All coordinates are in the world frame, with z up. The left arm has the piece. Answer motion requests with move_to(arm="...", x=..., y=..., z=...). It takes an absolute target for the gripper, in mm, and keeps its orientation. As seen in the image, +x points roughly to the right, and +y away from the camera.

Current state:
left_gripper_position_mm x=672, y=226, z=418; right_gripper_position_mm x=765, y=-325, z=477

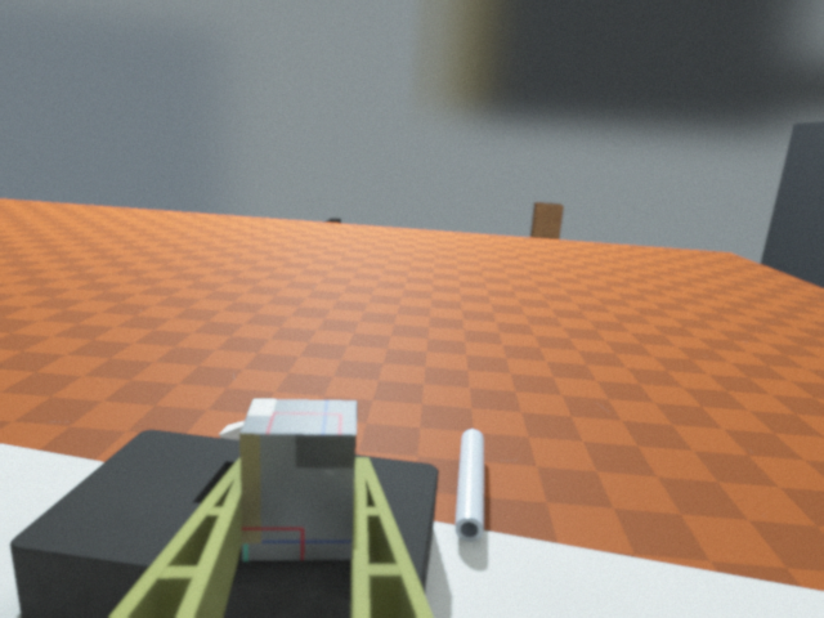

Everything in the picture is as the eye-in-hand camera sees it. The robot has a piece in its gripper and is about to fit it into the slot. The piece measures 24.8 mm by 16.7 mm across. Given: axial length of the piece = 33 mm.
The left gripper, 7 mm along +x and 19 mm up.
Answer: move_to(arm="left", x=679, y=226, z=437)
